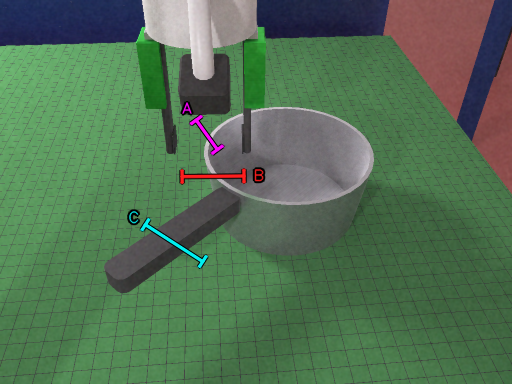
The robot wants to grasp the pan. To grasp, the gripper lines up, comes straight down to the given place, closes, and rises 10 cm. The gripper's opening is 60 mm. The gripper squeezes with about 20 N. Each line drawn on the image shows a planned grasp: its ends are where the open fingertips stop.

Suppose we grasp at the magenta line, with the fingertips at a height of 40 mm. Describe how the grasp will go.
A finger hits the pan on the way in.

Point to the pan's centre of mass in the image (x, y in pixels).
(281, 189)
